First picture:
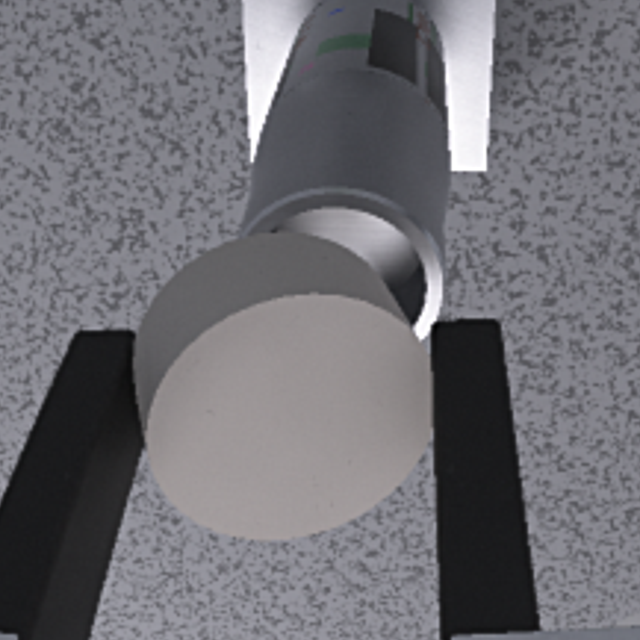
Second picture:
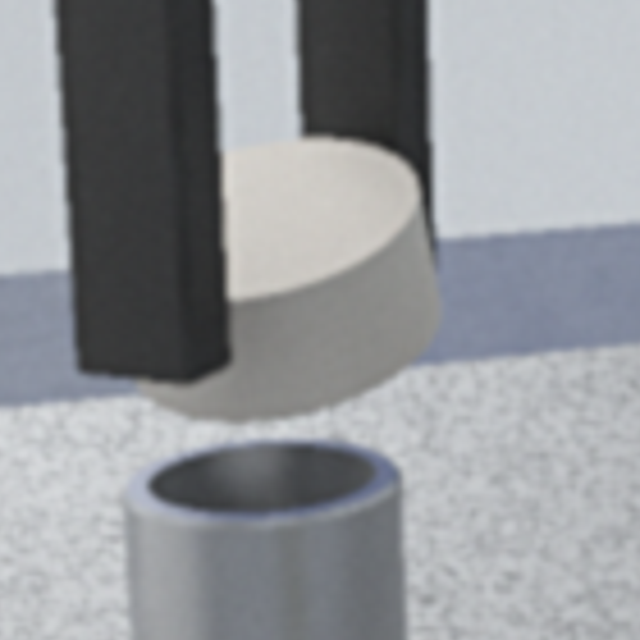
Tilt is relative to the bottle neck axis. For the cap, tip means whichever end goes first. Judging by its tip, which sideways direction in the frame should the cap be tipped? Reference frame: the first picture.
Right
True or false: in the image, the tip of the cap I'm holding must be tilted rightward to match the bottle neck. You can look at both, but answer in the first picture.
True
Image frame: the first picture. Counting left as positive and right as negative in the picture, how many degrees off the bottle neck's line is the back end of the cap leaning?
-18°
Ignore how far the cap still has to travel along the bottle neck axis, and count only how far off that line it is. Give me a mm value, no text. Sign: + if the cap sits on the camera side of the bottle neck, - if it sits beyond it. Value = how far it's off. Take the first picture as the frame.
-3
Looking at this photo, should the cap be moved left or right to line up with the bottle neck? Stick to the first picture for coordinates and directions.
It should be moved right.
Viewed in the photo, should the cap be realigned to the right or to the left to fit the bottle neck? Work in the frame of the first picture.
Right
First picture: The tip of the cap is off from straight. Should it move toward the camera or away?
toward
